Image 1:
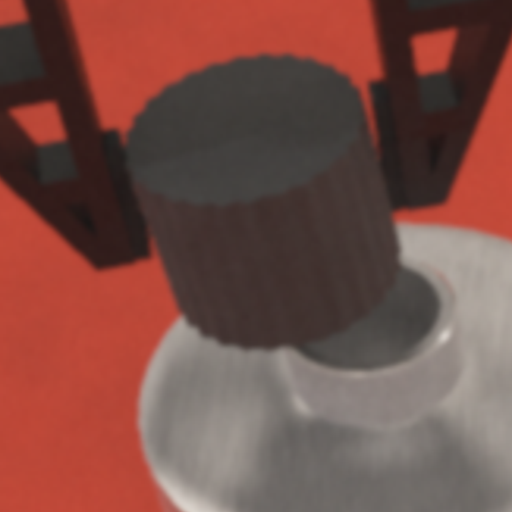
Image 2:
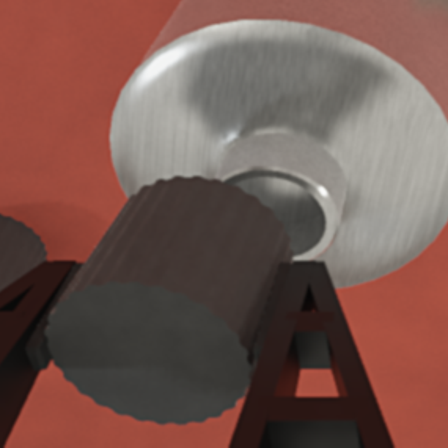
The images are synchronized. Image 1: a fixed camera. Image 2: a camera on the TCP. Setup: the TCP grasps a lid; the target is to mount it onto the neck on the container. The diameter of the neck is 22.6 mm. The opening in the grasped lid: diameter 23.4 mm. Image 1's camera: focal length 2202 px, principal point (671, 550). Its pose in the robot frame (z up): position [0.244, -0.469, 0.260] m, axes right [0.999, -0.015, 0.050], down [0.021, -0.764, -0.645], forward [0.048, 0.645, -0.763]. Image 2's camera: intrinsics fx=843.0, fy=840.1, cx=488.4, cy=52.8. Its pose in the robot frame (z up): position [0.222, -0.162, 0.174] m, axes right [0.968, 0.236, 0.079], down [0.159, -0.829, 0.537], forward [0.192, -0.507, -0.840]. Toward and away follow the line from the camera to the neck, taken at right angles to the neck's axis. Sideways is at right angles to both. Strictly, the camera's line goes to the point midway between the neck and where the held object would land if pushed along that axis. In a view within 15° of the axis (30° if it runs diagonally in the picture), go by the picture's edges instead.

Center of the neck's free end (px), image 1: (367, 311)
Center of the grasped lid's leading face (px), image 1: (288, 272)
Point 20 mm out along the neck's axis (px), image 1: (344, 189)
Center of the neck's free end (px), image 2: (271, 219)
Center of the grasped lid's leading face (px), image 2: (206, 245)
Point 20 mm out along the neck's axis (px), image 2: (242, 312)
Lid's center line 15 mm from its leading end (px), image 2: (169, 316)
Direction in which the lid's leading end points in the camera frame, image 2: [0.06, -0.49, 0.87]
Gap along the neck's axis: 8 mm
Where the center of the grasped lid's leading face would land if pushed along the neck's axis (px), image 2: (219, 213)
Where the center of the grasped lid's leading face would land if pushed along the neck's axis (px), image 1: (298, 317)

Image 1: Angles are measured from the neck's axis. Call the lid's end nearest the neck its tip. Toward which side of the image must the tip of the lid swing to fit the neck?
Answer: Left

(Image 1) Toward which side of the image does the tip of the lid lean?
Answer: Right

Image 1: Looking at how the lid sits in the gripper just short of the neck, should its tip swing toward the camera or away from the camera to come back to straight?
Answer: Its tip should swing 2° away from the camera.

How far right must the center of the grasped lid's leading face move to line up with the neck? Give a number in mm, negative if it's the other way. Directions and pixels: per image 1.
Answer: 9

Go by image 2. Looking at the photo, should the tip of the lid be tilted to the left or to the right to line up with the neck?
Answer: To the left.

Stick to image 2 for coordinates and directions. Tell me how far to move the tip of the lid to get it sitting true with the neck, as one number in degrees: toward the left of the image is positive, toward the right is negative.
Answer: 4°
